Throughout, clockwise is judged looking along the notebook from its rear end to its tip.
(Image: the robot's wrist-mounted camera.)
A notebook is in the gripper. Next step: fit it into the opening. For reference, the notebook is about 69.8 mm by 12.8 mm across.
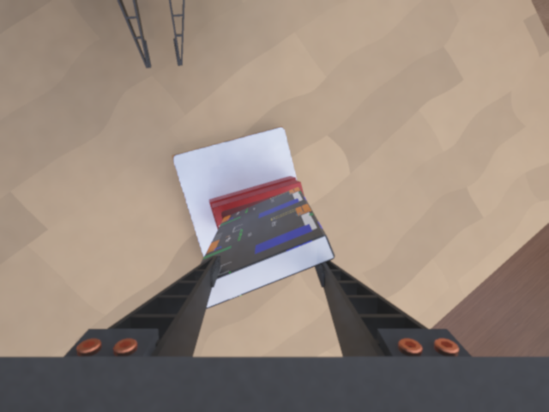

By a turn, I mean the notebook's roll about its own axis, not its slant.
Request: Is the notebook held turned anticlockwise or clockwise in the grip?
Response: anticlockwise
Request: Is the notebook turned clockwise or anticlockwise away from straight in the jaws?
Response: anticlockwise
